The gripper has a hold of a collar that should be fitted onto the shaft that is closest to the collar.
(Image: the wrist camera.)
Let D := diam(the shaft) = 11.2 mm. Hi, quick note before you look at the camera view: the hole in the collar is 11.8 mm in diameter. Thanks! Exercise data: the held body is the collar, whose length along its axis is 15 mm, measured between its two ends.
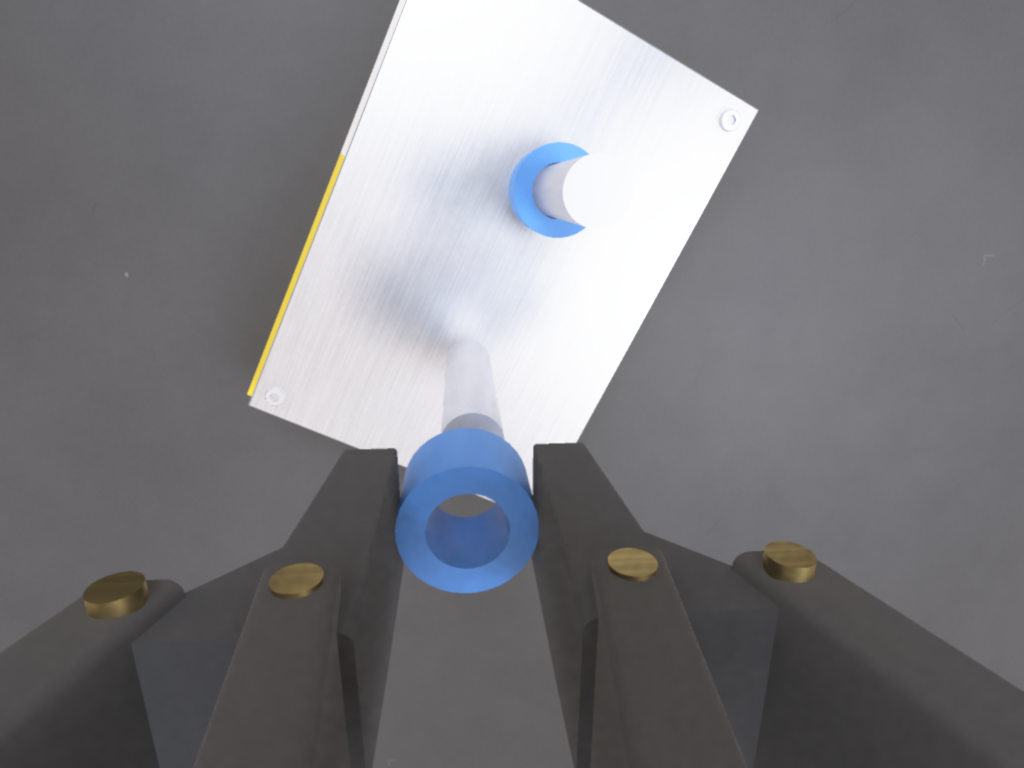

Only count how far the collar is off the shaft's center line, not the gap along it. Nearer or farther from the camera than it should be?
farther
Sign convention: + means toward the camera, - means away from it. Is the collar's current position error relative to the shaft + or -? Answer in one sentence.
The error is -.
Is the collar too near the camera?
No
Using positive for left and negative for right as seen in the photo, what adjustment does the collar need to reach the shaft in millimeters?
-1.4 mm
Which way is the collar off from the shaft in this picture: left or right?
left
